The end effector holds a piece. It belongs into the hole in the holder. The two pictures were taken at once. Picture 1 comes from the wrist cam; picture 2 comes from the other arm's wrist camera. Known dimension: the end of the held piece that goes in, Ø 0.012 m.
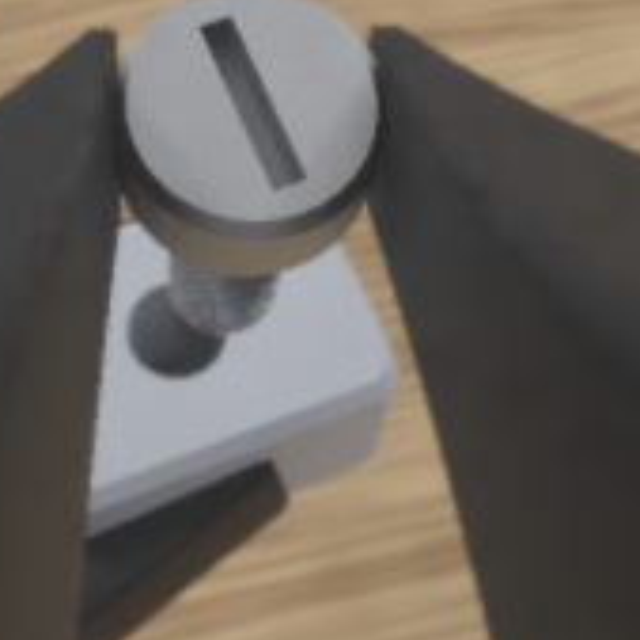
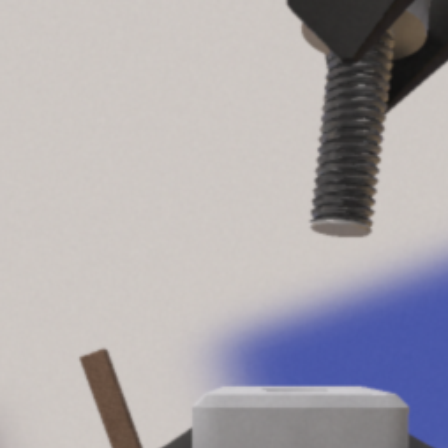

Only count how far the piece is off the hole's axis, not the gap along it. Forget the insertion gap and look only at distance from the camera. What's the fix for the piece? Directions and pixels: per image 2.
Move it toward the camera.
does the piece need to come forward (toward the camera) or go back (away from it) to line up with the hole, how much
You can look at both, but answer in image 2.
forward, 3.1 mm
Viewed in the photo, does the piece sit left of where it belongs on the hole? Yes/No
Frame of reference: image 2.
No
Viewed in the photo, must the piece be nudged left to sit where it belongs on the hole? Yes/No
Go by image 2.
Yes
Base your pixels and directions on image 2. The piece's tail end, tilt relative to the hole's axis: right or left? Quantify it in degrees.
6.2 deg right
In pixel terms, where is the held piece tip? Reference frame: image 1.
[221, 282]
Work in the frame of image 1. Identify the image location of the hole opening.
[176, 329]
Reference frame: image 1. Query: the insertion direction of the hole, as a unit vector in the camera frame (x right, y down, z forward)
[0.01, 0.59, 0.81]
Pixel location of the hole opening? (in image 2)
[295, 389]
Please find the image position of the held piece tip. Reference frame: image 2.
[340, 231]
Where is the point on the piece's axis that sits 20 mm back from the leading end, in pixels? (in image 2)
[352, 122]
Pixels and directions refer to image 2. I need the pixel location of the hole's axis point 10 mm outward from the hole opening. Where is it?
[295, 335]
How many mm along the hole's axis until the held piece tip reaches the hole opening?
29.5 mm
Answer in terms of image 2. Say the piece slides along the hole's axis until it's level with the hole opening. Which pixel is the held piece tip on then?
[339, 389]
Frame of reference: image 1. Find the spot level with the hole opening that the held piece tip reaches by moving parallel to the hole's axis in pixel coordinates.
[220, 382]
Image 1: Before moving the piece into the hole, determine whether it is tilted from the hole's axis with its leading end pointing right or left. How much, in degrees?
2.5 deg left
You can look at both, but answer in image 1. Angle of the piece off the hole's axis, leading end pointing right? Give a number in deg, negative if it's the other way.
-2.5
